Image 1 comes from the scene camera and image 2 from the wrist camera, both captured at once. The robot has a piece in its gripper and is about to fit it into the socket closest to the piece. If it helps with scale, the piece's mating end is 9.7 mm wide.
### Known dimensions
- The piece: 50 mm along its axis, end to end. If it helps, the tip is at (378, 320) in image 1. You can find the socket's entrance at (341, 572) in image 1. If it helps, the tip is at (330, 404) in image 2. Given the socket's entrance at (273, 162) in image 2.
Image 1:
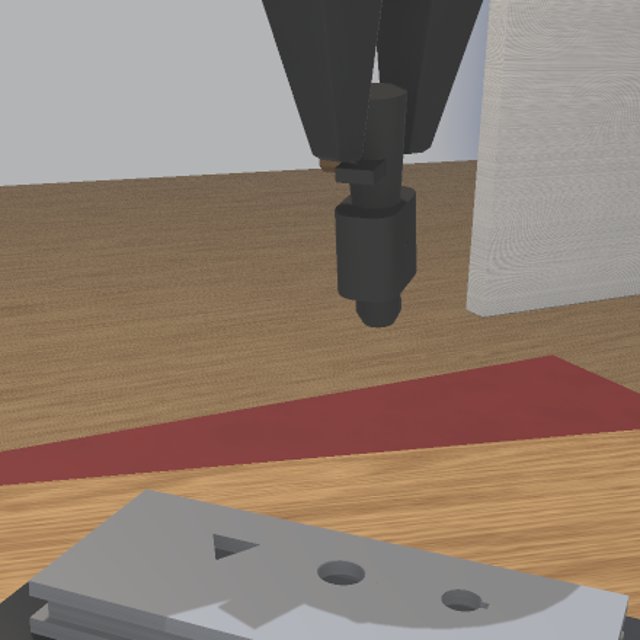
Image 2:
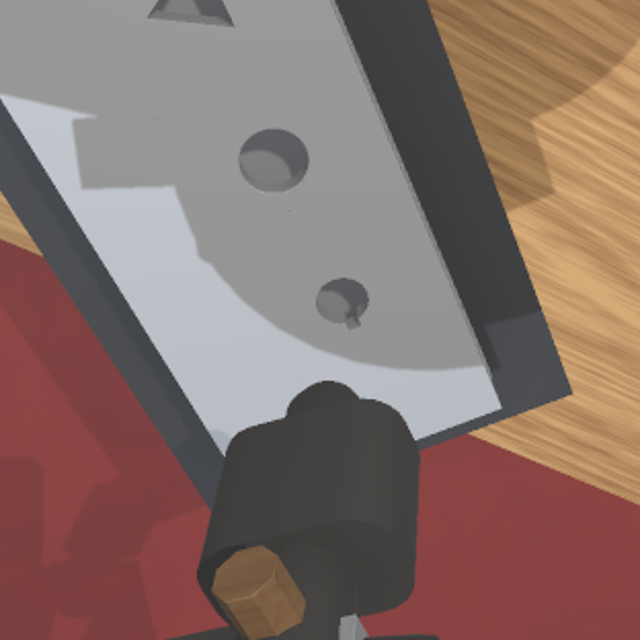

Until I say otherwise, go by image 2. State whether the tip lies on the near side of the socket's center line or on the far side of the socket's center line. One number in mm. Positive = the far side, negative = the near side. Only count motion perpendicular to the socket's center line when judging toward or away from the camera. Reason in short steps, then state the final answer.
Image 2: tip at (330, 404), socket at (273, 162)
Image 1: tip at (378, 320), socket at (341, 572)
Let g be the gap along the axis, d the offset away from image 2's camera, and s the offset to the right in image 2
s ≈ 4.6 mm
In image 2 it looks 28.2 mm out along the axis: 0.42 g + 0.91 d - 0.03 s = 28.2
In image 1 it looks 52.9 mm out along the axis: 0.87 g - 0.31 d + 0.39 s = 52.9
Solving: g = 60.0 mm, d = 3.5 mm
Answer: 3.5
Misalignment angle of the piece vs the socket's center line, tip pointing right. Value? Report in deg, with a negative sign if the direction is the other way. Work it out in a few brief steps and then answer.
Tip at (330, 404)
30 mm back along its center line: (302, 601)
If it were straight, that would be at (351, 592)
The difference has a component of 50.1 px left
At about 10.43 px/mm, that's 50.1 / 10.43 = 4.8 mm
Its tail end leans asin(4.8 / 30) = 9° that way, so its tip points right
Answer: 9
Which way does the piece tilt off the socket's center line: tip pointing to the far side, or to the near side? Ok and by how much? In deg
Near side, 2 deg
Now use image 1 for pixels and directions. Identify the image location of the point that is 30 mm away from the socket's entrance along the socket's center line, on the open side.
(347, 451)
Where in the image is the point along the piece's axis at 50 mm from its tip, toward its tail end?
(373, 91)
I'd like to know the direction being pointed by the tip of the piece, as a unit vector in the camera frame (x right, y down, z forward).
[0.04, 0.91, 0.40]
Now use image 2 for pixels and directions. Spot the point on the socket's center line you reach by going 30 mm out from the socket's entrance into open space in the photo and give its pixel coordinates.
(280, 256)
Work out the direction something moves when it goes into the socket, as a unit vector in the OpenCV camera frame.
[-0.09, -0.56, 0.82]
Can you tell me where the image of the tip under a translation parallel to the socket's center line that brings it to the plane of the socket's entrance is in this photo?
(304, 177)
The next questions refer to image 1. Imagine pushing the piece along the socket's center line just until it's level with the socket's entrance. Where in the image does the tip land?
(364, 569)
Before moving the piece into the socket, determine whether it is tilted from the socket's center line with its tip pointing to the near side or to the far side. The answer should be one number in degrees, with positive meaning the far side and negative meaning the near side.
8
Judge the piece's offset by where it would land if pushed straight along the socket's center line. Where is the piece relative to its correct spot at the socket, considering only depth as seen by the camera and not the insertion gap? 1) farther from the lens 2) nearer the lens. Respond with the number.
1
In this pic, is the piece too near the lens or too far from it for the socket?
Too far
